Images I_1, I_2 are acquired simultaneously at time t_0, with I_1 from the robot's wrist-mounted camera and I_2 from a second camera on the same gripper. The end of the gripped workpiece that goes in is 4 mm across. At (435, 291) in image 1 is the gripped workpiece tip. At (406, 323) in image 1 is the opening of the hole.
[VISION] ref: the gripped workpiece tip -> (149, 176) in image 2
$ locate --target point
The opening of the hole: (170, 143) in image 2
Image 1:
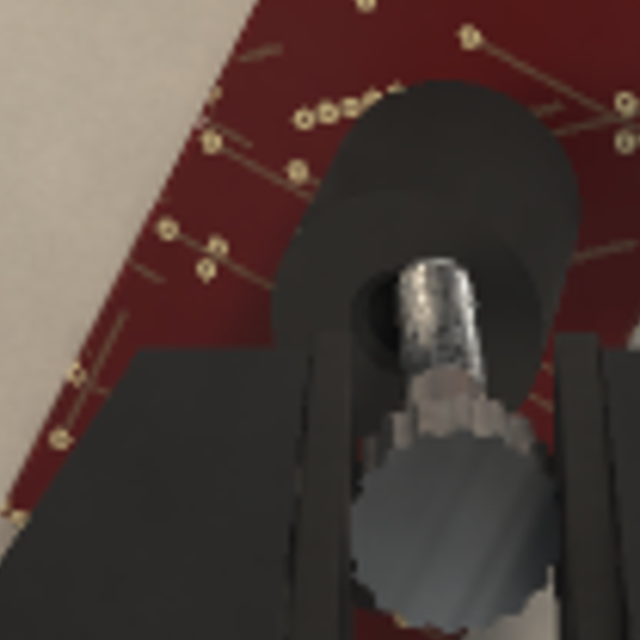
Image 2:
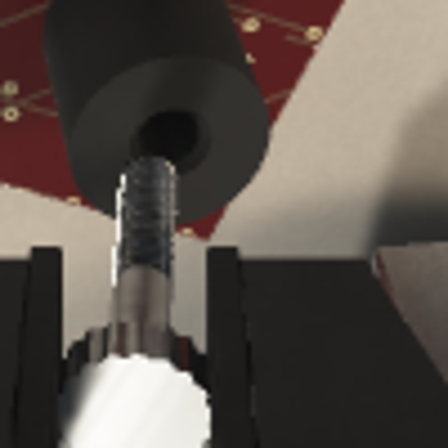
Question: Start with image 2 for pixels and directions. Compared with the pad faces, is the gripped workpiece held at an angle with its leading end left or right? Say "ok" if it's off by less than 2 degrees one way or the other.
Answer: right
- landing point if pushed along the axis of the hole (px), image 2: (147, 171)
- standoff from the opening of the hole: 0.1 cm
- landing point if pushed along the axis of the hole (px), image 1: (436, 286)
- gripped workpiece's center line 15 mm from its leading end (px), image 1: (449, 451)
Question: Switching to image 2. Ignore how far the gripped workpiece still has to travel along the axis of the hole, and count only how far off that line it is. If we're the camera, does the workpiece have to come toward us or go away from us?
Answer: toward us
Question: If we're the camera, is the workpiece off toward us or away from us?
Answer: away from us
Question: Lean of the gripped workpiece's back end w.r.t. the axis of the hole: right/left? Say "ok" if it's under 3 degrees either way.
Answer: left
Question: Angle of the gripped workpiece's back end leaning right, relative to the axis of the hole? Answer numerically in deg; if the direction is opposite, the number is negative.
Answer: -13
